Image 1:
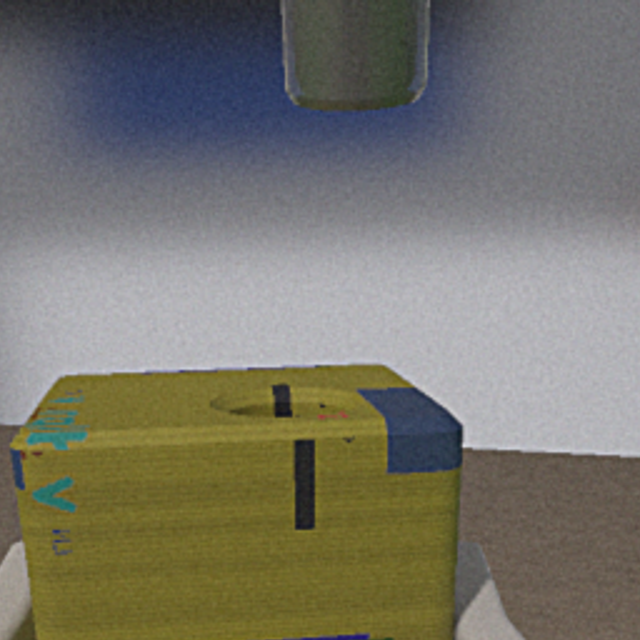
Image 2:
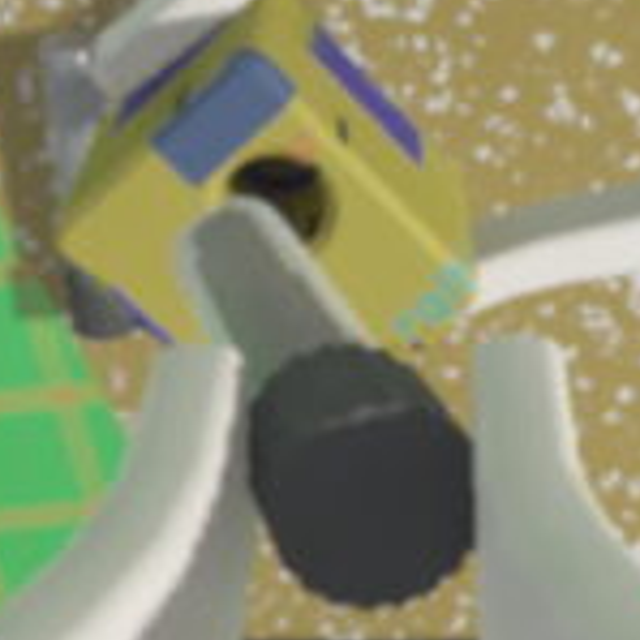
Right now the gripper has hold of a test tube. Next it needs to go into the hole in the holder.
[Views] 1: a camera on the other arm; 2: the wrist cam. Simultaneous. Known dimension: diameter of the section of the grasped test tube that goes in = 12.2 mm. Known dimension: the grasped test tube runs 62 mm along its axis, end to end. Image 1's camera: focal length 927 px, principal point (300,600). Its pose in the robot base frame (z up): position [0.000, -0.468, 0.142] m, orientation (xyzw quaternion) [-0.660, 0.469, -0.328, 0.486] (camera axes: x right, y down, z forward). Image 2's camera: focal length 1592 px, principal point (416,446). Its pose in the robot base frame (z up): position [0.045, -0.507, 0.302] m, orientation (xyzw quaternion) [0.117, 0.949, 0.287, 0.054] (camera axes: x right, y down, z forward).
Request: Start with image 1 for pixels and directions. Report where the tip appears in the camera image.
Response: (355,98)
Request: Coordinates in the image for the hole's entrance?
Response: (287,401)
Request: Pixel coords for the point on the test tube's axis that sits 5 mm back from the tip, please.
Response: (355,31)
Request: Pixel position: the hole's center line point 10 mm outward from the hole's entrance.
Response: (285,295)
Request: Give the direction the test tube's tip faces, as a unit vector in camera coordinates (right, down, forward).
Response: [0.05, 0.78, 0.62]
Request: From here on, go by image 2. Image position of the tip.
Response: (232,253)
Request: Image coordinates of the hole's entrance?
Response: (272,210)
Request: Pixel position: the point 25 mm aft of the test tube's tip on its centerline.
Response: (278,332)
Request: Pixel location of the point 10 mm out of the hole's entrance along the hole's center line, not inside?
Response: (268,244)
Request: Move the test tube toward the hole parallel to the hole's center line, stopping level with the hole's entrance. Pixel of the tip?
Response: (249,159)
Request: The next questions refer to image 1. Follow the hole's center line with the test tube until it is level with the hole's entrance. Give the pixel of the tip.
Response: (354,403)
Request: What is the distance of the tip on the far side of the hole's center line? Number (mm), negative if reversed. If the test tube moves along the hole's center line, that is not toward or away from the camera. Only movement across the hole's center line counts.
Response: -1
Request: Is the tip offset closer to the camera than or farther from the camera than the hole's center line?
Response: Closer
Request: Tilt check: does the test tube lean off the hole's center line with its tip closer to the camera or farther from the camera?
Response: Farther
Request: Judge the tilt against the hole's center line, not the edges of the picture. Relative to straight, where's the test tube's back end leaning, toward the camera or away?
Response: It's leaning toward the camera.
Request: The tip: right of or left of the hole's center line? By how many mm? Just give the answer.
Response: 7 mm right
